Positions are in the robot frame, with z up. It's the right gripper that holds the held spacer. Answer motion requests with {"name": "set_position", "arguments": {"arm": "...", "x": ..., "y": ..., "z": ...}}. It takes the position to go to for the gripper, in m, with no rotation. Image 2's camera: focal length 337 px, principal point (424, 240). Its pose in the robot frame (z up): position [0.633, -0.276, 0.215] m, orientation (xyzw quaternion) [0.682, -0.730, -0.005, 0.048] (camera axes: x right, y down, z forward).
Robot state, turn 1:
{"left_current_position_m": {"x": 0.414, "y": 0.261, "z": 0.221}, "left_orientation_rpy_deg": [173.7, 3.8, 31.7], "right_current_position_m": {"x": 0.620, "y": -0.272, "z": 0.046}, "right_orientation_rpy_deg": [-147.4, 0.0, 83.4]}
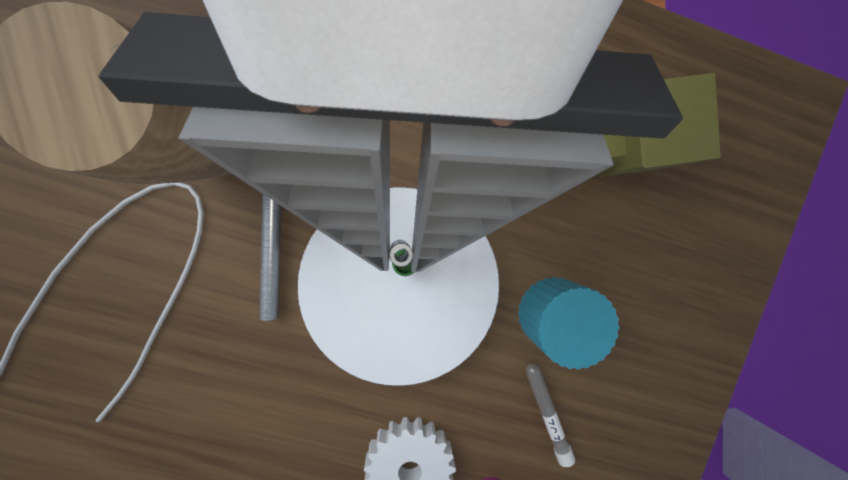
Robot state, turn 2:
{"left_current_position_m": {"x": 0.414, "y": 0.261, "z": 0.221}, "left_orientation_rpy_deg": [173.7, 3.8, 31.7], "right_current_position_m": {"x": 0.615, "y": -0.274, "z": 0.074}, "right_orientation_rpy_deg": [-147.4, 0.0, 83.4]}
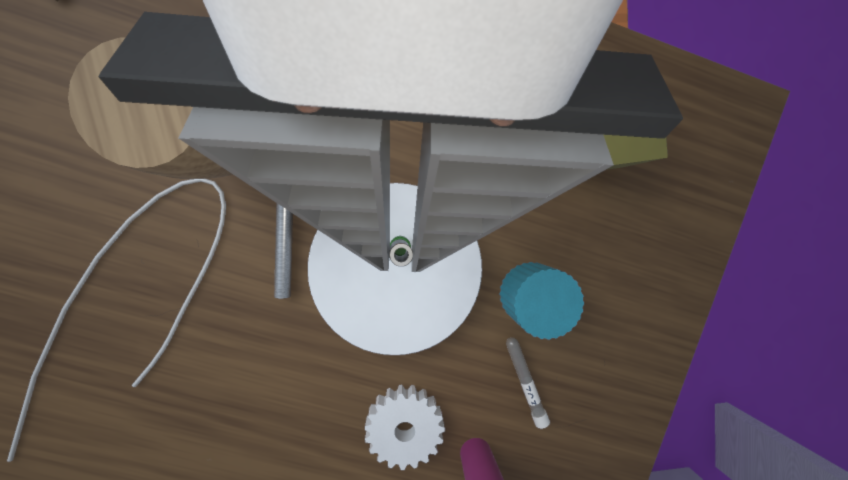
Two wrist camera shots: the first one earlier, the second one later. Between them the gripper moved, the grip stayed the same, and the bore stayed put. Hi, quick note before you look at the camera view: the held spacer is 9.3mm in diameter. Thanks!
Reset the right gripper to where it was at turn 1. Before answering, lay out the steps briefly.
Now at {"x": 0.615, "y": -0.274, "z": 0.074}
Move by {"x": 0.005, "y": 0.002, "z": -0.028}
x: 0.615 + 0.005 = 0.620
y: -0.274 + 0.002 = -0.272
z: 0.074 - 0.028 = 0.046
=> {"name": "set_position", "arguments": {"arm": "right", "x": 0.620, "y": -0.272, "z": 0.046}}
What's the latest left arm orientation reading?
[173.7, 3.8, 31.7]
